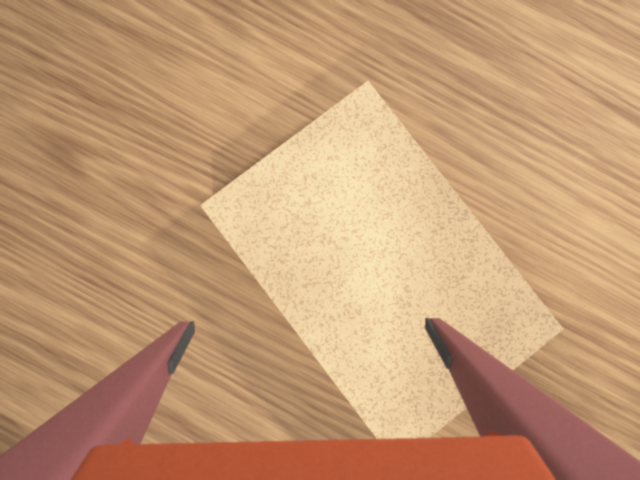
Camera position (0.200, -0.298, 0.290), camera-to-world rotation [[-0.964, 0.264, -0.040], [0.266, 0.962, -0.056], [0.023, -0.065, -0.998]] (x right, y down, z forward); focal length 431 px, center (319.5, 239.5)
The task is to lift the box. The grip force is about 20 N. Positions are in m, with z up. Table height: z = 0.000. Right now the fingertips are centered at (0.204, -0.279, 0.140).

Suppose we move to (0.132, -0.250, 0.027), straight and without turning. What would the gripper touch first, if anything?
The box

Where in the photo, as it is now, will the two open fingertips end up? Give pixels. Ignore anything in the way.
(373, 315) and (503, 313)

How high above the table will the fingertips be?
0.027 m
